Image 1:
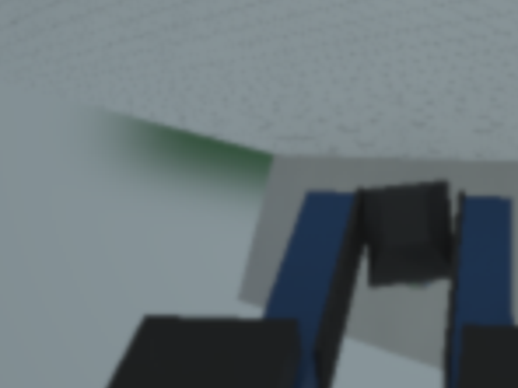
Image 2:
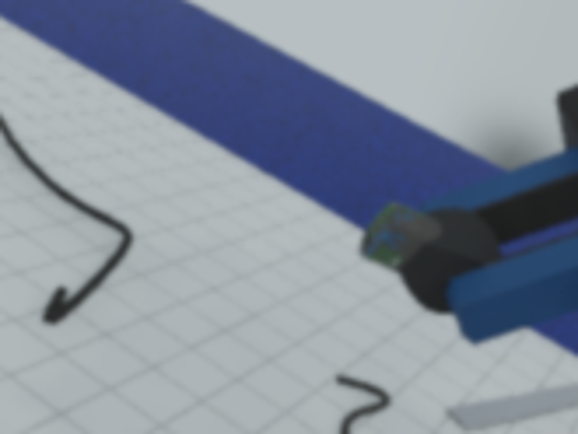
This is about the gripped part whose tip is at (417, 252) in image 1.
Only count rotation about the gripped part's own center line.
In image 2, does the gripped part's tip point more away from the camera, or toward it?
toward
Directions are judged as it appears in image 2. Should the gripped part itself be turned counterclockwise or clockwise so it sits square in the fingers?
counterclockwise
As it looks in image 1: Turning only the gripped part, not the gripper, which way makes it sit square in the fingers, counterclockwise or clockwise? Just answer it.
clockwise
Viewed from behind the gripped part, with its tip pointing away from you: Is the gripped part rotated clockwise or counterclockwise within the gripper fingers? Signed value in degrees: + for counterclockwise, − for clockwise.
8
